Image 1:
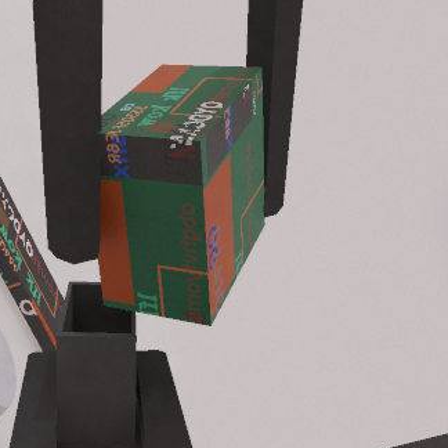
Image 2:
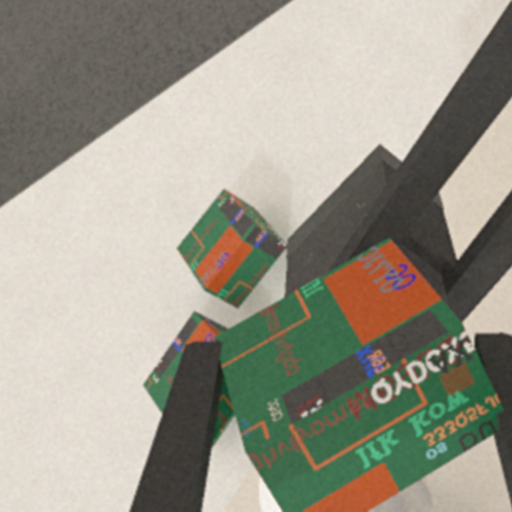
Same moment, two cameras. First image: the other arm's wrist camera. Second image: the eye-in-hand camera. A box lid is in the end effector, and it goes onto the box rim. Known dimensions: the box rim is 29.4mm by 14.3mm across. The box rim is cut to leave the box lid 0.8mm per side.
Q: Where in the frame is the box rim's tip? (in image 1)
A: (99, 306)
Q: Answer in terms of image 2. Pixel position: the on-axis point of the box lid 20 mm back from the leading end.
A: (357, 388)
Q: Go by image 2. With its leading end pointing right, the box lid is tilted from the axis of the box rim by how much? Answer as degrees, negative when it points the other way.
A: -14
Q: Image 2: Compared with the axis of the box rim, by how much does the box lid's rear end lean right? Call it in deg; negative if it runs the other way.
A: 14
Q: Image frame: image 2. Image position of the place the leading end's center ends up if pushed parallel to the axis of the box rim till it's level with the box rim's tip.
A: (325, 295)
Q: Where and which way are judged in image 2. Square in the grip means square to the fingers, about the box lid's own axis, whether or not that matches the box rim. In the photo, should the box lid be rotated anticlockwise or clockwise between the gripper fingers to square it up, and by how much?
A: It should be rotated 24° clockwise between the fingers.
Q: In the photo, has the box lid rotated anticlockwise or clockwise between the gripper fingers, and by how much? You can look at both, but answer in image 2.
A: It has rotated 24° anticlockwise between the fingers.
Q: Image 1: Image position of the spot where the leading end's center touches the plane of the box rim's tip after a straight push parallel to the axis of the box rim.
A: (188, 317)
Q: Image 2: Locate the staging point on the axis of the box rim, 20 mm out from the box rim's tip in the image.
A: (383, 431)
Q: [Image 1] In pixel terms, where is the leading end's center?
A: (190, 263)
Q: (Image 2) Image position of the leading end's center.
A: (325, 328)
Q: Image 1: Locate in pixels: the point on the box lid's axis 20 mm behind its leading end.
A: (183, 167)
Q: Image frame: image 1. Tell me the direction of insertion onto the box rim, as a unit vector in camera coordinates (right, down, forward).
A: [0.00, 0.98, 0.19]
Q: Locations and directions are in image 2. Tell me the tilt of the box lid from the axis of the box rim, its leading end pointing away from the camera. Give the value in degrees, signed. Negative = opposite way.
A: 6
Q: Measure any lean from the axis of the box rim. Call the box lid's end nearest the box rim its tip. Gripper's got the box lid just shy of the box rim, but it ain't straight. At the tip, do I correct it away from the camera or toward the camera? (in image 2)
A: Toward
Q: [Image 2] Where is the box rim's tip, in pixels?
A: (376, 360)
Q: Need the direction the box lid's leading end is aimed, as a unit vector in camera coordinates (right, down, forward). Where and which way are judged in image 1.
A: [0.12, 0.90, 0.42]
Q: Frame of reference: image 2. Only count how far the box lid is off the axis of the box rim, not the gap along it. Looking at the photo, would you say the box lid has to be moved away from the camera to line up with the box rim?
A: Yes
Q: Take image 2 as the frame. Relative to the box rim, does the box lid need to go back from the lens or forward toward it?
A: Back from the lens, 15.3 mm.
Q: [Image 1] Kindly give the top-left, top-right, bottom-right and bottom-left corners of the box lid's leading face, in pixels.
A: (173, 214), (265, 226), (211, 327), (104, 306)
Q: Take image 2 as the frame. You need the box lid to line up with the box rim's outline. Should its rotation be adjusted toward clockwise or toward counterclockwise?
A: It should be adjusted toward counterclockwise.
